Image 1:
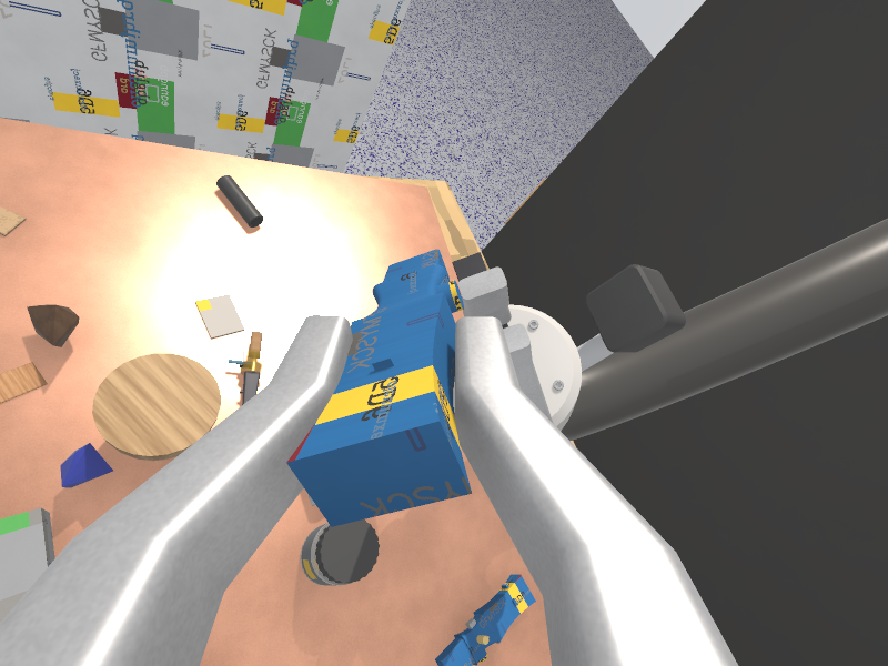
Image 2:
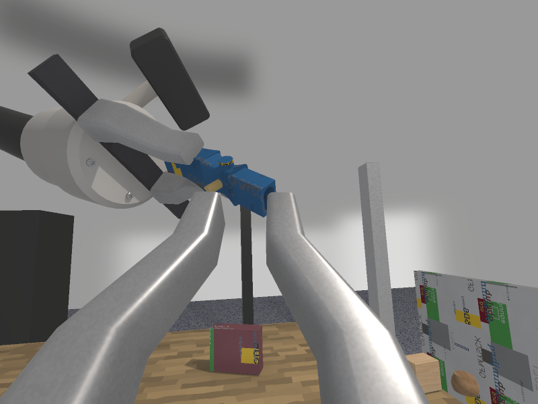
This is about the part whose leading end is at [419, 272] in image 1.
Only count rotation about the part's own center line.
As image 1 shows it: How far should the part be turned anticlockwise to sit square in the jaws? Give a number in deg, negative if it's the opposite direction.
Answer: -19.5

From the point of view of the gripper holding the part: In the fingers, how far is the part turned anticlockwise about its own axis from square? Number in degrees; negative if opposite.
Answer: 19.5

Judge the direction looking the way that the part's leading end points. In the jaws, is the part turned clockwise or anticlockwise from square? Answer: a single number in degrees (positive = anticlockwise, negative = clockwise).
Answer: 19.5
